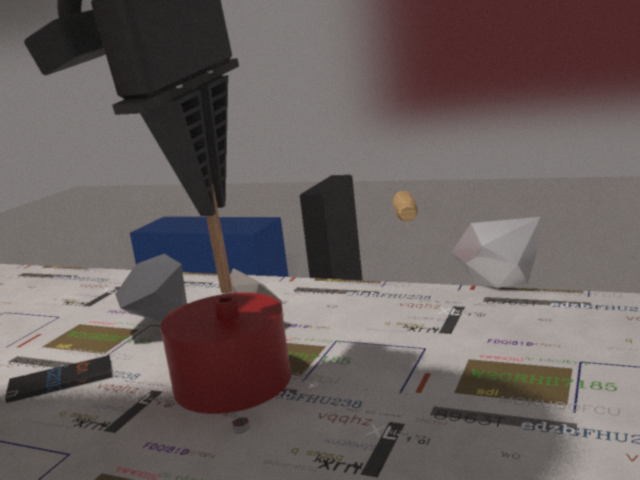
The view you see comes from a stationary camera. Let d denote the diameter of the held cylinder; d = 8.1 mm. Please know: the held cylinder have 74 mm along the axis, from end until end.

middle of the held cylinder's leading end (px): x=226, y=290
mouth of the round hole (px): x=225, y=299
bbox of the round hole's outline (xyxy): [218, 297, 231, 302]
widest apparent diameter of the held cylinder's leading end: 12 px
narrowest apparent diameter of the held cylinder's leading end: 5 px
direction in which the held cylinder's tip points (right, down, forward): [0.13, 0.94, 0.33]
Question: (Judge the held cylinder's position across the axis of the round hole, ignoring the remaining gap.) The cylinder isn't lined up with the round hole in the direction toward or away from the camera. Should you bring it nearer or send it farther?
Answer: Nearer
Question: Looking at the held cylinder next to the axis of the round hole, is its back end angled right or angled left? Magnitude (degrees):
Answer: 1 degree left
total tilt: 2 degrees
